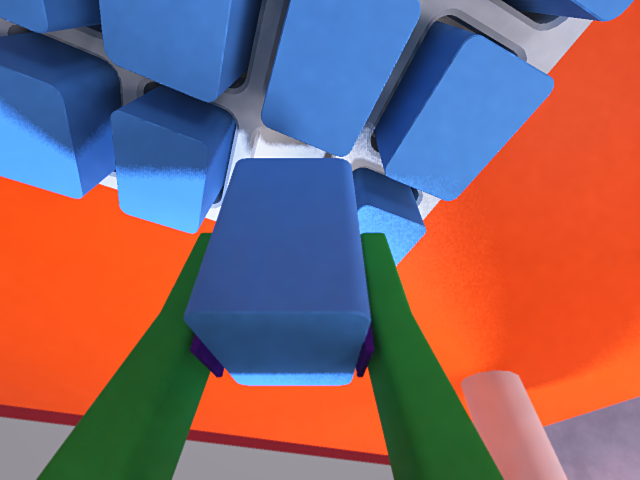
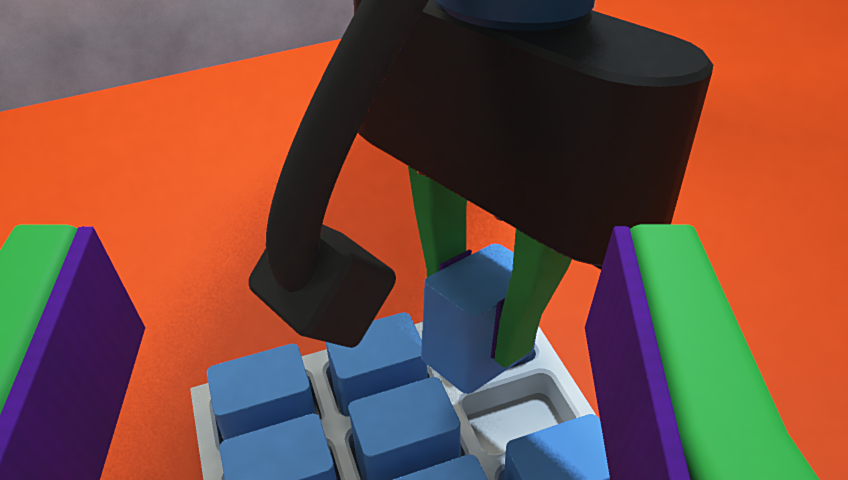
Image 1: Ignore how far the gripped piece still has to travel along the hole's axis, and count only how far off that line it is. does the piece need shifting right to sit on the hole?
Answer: no
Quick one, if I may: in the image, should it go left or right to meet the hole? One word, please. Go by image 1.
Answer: left
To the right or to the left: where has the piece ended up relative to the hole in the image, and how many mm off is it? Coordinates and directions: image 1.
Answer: To the right, 6.8 mm
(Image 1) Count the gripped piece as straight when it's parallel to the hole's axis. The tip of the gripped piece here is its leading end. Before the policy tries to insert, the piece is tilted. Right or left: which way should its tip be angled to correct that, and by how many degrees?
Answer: Right, 4.0 degrees
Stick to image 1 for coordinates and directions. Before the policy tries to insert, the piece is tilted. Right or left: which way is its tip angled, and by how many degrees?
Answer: Left, 4.0 degrees
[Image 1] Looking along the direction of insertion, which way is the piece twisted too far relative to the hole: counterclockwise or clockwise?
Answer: counterclockwise
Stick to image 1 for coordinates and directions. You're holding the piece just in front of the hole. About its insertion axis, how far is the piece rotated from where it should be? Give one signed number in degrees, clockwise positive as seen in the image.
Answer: -22.2°
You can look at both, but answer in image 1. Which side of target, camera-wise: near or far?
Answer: Near.
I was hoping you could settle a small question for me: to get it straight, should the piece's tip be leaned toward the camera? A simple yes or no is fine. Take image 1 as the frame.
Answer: No
